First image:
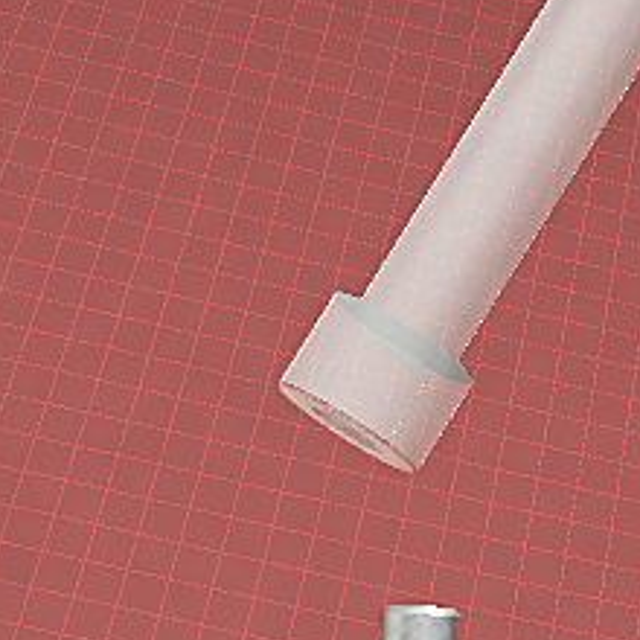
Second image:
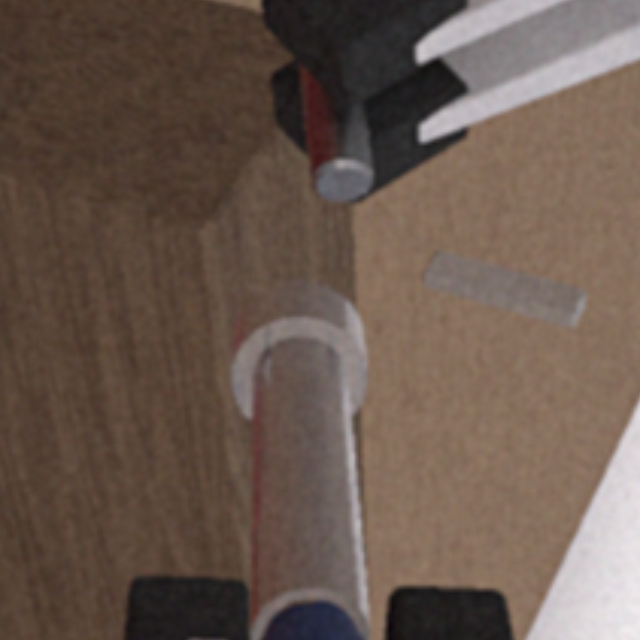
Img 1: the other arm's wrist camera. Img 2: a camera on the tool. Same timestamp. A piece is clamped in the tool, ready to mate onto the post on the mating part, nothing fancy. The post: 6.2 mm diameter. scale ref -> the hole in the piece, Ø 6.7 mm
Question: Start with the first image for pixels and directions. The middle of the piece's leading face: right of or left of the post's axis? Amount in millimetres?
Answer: 6 mm left

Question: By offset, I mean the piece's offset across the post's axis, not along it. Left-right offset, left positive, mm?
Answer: 6 mm

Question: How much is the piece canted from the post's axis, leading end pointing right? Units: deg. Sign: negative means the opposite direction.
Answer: -29

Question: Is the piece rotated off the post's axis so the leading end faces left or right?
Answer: Left

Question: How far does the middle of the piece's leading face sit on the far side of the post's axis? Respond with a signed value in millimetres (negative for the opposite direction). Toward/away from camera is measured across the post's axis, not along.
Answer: 6

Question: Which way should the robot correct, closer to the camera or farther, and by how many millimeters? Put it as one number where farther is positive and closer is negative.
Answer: -6 mm

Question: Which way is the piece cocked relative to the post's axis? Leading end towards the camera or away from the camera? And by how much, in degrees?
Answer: 2° towards
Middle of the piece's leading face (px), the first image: (346, 430)
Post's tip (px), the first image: (421, 607)
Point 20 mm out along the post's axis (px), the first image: (433, 343)
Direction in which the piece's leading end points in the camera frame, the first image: [-0.53, 0.85, -0.03]
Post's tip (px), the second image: (342, 184)
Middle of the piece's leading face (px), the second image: (298, 340)
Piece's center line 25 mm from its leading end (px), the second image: (303, 464)
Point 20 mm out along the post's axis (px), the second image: (360, 350)
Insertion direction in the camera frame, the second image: [-0.08, -0.87, 0.48]
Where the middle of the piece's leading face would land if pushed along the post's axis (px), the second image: (288, 229)
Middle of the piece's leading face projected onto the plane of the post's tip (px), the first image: (338, 604)

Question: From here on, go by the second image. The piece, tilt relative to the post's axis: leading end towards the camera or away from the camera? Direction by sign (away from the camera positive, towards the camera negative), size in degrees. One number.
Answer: 29
